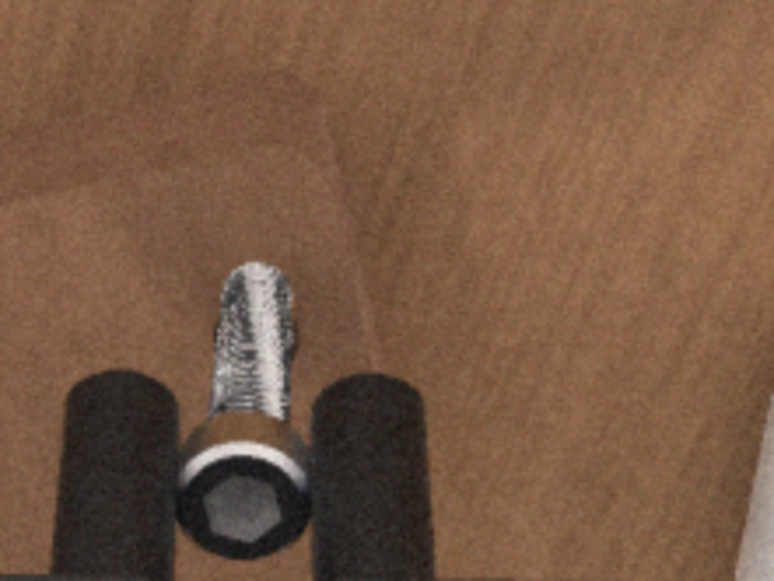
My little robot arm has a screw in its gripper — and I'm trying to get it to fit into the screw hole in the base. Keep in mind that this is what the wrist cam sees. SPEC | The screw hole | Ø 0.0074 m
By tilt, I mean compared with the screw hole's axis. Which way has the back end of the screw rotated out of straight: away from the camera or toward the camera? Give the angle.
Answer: Away from the camera, 2°
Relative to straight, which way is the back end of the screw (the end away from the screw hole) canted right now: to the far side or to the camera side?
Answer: Far side
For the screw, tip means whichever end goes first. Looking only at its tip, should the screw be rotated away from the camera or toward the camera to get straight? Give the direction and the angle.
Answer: Away from the camera, 2°
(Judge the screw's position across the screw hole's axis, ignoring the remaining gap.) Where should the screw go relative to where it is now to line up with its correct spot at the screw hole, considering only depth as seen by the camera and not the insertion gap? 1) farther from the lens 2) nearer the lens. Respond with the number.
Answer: 1
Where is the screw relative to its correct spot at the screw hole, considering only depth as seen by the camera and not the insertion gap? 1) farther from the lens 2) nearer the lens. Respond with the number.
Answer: 2
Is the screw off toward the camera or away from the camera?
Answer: toward the camera
